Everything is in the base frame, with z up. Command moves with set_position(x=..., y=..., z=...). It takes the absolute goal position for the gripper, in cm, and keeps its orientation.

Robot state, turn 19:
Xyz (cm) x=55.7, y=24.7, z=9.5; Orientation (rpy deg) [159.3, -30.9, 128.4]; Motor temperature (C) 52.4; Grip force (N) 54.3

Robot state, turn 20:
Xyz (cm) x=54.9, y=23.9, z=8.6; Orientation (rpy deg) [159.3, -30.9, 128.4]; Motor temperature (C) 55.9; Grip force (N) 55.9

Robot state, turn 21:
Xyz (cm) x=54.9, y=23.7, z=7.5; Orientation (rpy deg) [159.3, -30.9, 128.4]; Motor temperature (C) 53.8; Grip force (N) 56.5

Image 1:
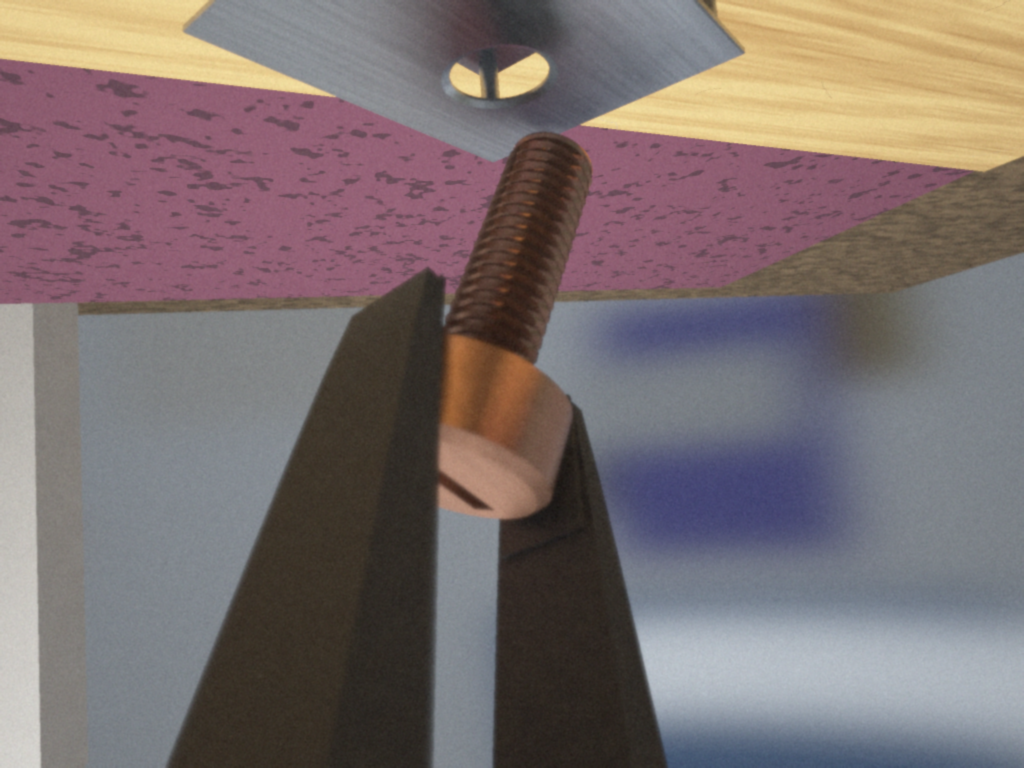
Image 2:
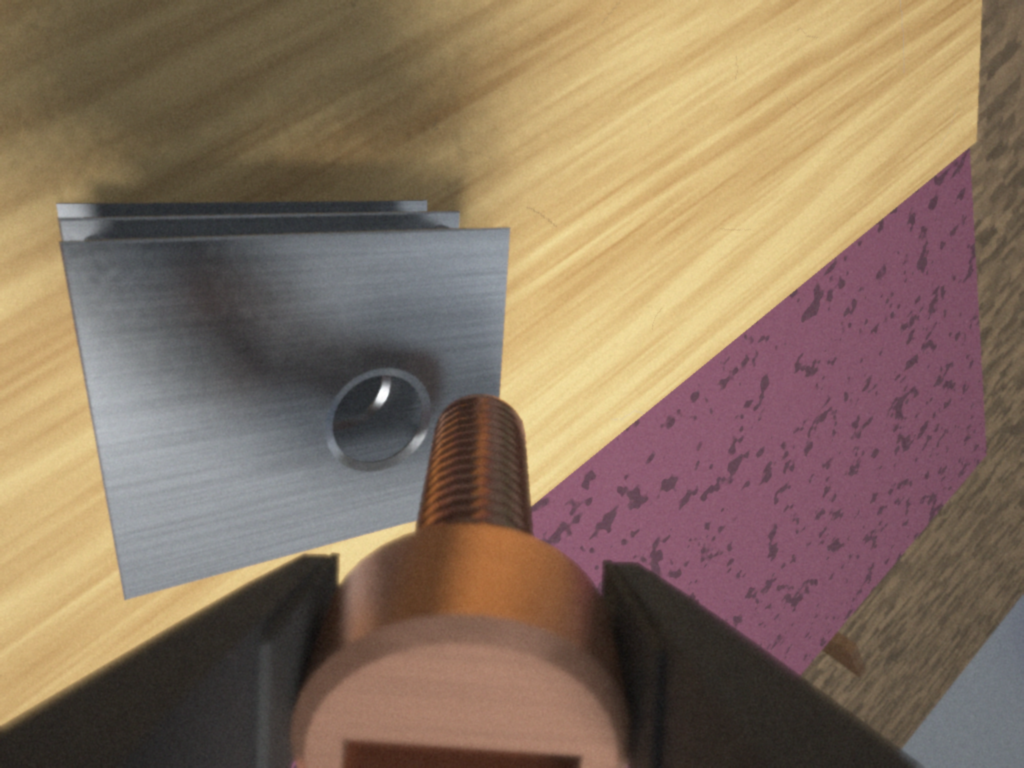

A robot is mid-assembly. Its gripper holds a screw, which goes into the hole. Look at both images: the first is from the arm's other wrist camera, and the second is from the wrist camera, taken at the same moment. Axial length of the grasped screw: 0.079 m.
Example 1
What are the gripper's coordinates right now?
x=54.9, y=23.7, z=7.5
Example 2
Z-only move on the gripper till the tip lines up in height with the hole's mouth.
set_position(x=54.9, y=23.7, z=6.1)
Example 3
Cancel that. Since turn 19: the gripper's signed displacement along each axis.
x=-0.8, y=-1.0, z=-2.0
